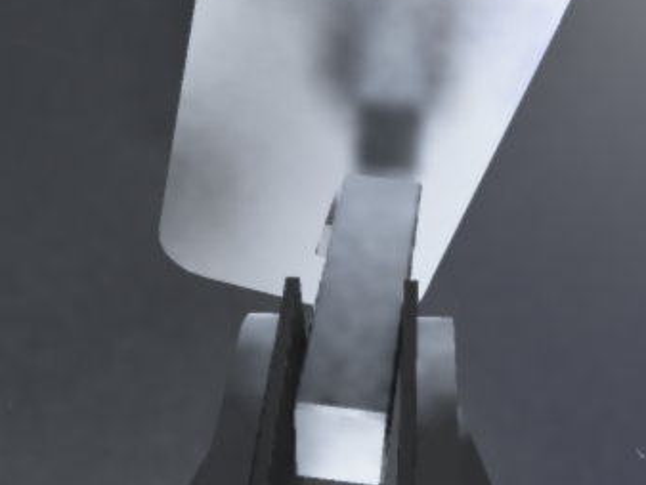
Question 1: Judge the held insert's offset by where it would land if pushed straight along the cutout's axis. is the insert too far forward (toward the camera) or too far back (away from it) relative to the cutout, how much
too far forward, 10.1 mm
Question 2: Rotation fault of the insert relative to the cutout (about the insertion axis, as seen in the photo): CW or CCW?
CCW
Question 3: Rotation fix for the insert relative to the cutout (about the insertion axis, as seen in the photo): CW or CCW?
CW
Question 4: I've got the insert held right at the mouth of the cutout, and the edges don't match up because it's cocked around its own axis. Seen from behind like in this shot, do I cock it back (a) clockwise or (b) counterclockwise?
a
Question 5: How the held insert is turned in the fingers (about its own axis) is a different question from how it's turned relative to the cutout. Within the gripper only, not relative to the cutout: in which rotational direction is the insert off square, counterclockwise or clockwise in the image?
Clockwise
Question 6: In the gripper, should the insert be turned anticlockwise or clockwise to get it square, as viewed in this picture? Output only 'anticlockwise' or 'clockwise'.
anticlockwise
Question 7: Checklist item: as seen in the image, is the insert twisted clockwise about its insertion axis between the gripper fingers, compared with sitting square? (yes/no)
Yes
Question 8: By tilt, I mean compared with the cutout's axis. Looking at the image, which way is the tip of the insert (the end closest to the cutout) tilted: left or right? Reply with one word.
right
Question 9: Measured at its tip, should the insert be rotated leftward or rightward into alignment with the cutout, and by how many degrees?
Leftward, 2.2°
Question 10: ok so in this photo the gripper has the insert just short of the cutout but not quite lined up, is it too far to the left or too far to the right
too far to the right
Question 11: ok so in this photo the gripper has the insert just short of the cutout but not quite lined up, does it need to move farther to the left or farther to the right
farther to the left
